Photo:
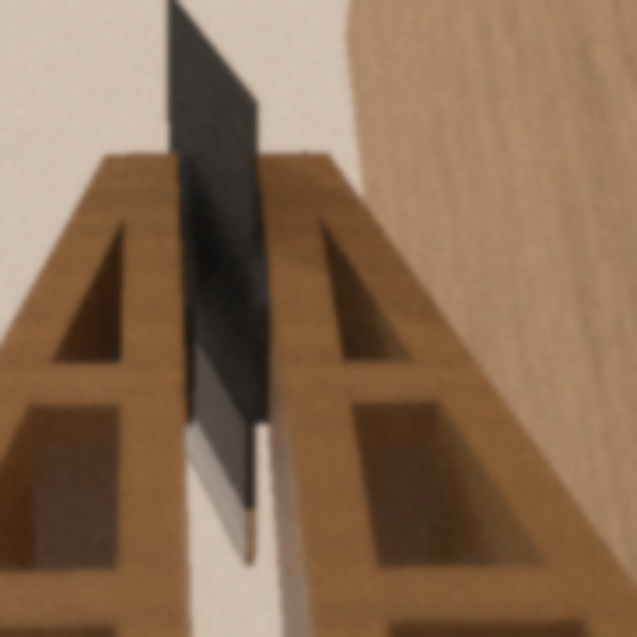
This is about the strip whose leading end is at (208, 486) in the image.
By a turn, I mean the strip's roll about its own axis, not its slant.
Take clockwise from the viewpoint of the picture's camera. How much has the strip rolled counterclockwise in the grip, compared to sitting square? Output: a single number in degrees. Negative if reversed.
16

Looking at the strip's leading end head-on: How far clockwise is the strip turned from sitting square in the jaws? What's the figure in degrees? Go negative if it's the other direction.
16

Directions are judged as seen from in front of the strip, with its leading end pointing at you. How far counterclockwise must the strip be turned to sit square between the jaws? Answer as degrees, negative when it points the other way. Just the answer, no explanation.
16

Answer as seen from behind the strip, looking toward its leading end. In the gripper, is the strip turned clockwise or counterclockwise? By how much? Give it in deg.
Counterclockwise, 16°
